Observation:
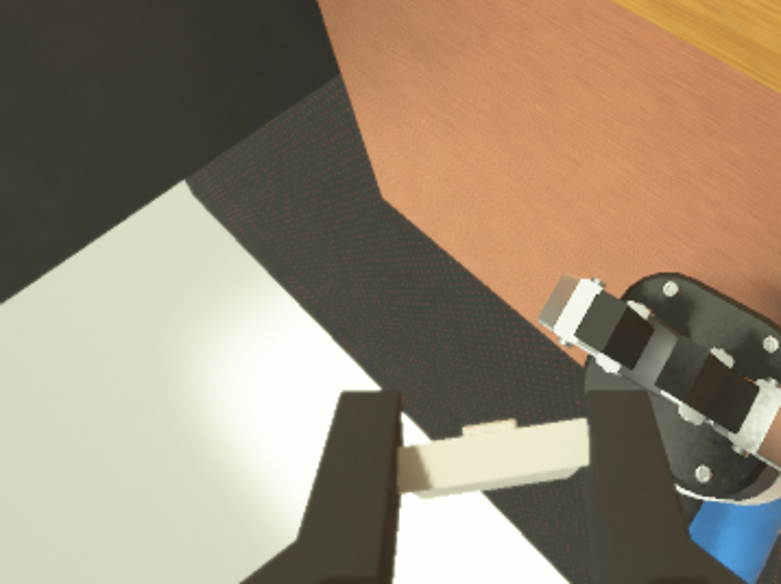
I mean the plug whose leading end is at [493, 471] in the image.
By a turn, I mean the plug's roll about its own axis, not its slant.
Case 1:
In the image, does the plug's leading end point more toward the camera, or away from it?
away

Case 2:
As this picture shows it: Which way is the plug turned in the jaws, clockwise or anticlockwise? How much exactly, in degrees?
anticlockwise, 8°

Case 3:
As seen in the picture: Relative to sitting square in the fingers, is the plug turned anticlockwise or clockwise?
anticlockwise

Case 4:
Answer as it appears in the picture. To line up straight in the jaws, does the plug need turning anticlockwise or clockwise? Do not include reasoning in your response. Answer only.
clockwise
